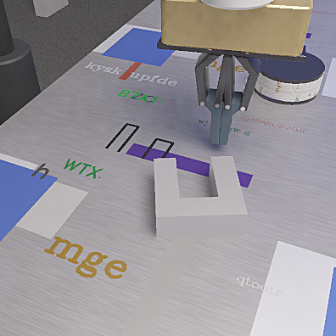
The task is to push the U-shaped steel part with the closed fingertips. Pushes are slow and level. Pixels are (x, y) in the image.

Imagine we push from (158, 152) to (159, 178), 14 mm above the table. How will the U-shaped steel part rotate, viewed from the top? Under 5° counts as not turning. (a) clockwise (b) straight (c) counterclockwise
c
